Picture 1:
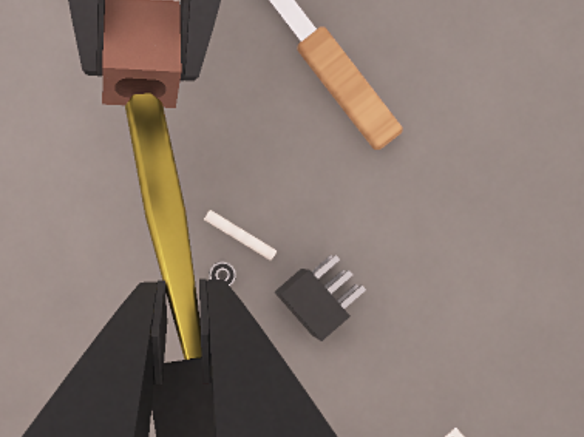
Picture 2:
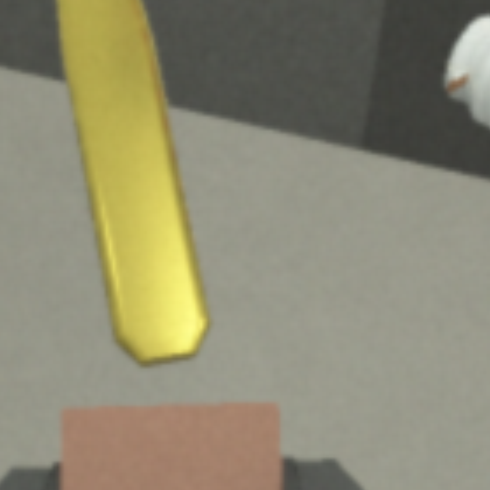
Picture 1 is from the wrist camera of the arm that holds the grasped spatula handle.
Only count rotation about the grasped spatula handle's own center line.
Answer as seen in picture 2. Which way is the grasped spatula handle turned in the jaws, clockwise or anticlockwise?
Anticlockwise
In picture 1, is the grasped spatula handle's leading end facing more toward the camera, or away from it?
Away
